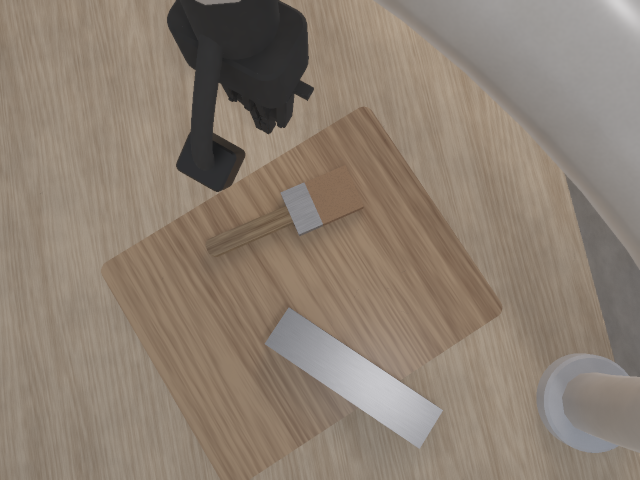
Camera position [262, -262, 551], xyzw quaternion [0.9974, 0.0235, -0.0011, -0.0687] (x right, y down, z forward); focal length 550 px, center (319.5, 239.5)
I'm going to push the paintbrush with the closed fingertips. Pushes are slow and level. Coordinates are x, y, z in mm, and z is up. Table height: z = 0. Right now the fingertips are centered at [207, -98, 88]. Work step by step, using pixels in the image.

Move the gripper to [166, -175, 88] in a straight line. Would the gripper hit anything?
Path of the gripper's tip: [265, 125] to [212, 208]
Height above the table: 88 mm to 88 mm
Nothing is in the way.
Answer: No
